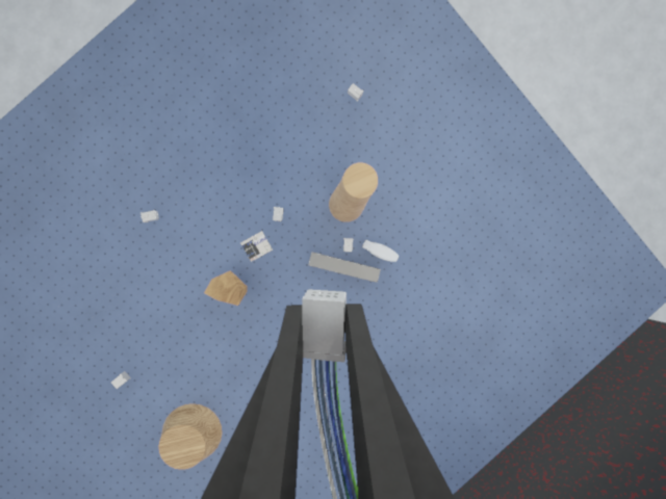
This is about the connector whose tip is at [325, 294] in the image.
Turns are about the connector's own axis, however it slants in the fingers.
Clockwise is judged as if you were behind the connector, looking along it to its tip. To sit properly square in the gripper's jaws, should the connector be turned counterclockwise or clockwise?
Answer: clockwise

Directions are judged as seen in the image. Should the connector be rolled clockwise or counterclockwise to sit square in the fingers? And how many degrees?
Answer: counterclockwise, 9°

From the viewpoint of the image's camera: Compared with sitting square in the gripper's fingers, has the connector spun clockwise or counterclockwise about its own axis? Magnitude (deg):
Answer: clockwise, 9°

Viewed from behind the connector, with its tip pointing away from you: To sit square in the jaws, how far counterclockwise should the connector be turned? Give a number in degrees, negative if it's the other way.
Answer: -9
